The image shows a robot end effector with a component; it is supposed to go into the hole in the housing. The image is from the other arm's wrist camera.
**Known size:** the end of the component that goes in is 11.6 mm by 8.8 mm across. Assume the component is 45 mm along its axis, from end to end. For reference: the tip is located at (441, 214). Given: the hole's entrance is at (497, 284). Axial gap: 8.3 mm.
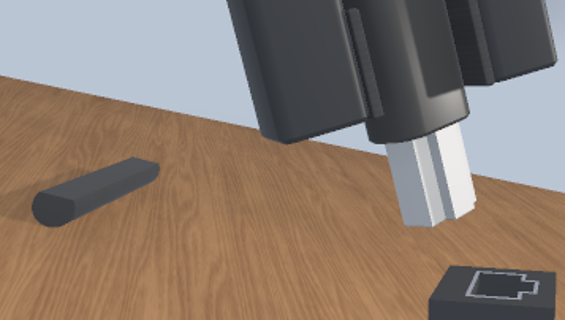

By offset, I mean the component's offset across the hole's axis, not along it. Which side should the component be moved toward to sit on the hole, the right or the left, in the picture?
right

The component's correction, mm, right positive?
9 mm

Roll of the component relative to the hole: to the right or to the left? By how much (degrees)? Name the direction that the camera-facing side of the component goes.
32° left

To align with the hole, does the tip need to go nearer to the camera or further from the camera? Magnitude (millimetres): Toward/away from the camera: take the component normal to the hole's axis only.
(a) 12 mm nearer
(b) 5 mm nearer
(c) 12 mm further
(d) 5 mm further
a

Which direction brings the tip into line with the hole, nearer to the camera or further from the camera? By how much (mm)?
12 mm nearer

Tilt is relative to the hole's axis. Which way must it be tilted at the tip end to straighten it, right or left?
left

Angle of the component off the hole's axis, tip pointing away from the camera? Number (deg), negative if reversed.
6
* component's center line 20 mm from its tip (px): (414, 100)
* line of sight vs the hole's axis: 74°
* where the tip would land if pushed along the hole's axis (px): (439, 262)
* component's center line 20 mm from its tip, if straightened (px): (445, 96)
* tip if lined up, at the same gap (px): (499, 230)
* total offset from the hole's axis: 15 mm
